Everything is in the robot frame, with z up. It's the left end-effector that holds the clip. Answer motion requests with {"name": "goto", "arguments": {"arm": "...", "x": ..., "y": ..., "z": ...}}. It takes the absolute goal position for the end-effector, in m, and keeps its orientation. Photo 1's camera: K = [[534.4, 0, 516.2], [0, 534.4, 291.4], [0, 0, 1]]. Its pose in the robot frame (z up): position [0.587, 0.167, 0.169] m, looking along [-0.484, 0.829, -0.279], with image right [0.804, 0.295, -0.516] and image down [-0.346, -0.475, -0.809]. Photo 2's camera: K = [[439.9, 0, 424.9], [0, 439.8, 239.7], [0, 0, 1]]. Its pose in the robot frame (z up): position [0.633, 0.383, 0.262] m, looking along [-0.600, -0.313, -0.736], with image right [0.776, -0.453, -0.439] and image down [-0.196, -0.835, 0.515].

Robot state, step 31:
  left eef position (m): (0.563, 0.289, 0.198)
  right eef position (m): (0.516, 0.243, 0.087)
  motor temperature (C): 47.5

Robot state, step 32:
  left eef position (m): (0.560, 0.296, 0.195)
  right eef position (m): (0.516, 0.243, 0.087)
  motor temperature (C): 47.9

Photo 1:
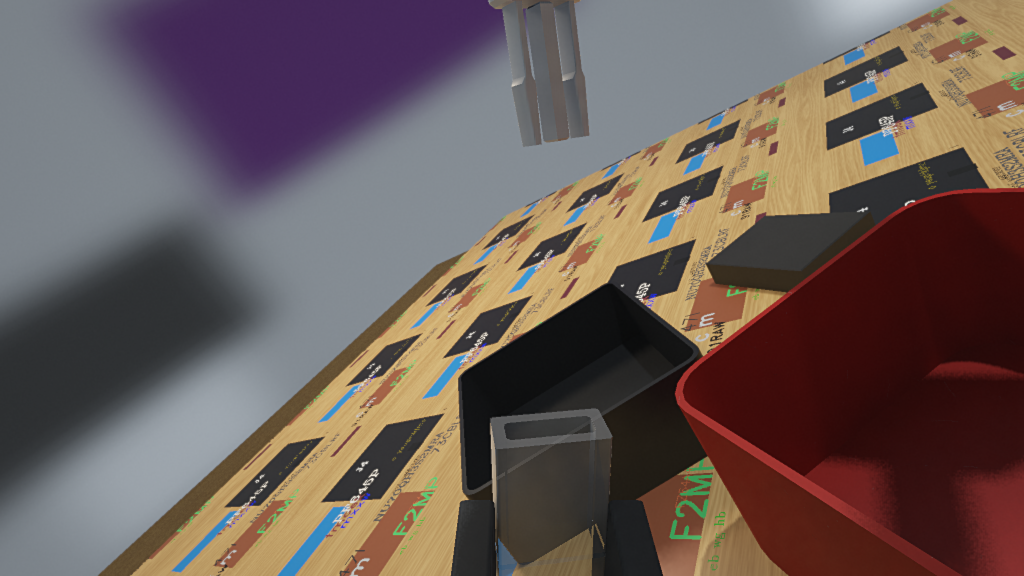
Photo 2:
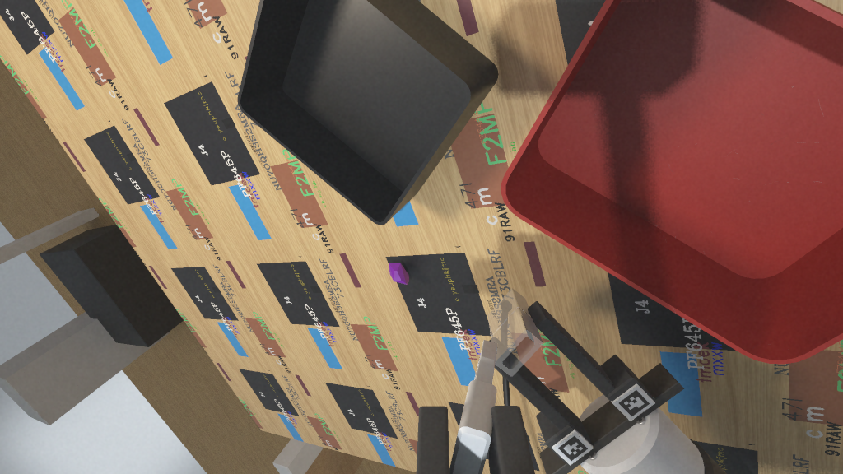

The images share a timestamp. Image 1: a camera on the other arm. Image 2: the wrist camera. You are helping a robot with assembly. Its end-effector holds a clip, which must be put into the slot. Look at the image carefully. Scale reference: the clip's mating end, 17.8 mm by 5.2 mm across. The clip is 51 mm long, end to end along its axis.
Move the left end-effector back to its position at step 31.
{"name": "goto", "arguments": {"arm": "left", "x": 0.563, "y": 0.289, "z": 0.198}}
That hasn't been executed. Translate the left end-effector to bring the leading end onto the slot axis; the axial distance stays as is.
{"name": "goto", "arguments": {"arm": "left", "x": 0.568, "y": 0.266, "z": 0.196}}
